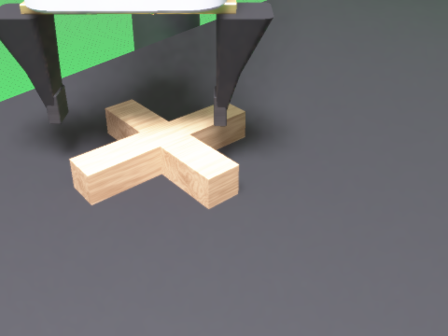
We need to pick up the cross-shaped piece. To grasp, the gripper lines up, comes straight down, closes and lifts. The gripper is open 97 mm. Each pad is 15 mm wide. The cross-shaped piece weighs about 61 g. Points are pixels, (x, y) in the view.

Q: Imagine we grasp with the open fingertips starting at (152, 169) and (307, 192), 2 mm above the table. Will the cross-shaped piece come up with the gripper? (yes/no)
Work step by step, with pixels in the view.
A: Way in: a finger hits the cross-shaped piece at (144, 137).
Answer: no
